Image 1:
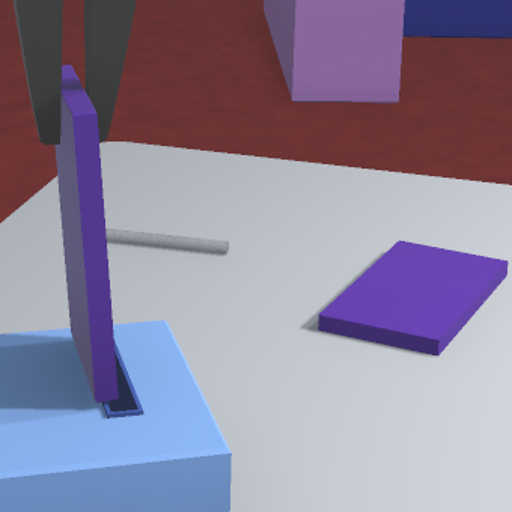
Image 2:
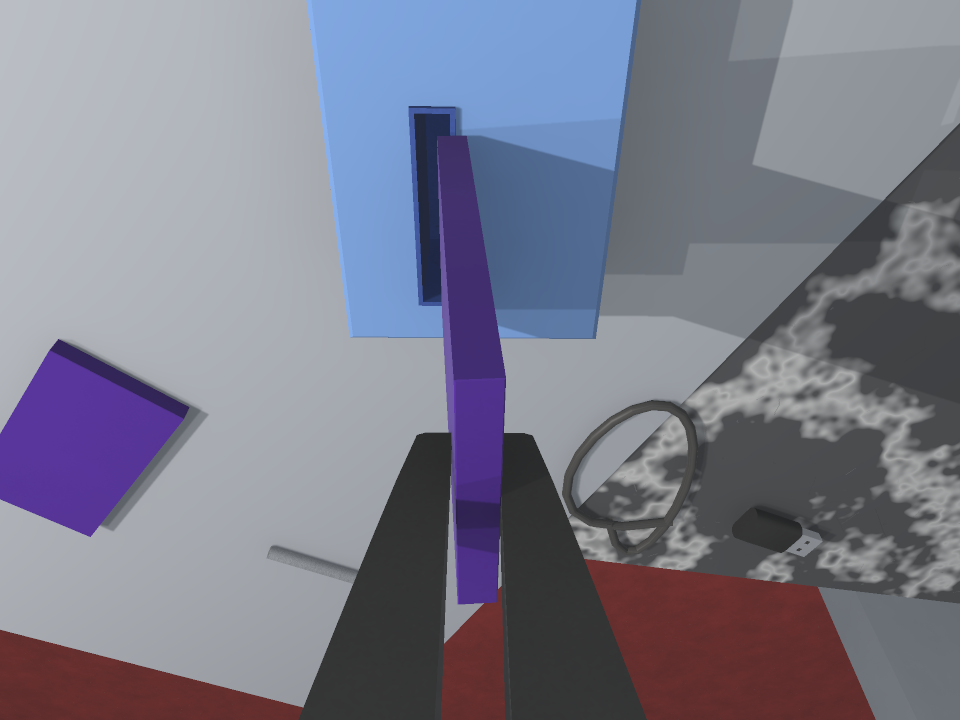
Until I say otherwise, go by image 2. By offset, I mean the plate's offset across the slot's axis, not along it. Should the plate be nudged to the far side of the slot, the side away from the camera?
No

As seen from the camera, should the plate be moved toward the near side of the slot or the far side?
near

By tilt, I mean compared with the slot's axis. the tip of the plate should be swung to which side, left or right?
right

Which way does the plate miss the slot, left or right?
right

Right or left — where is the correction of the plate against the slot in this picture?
Left
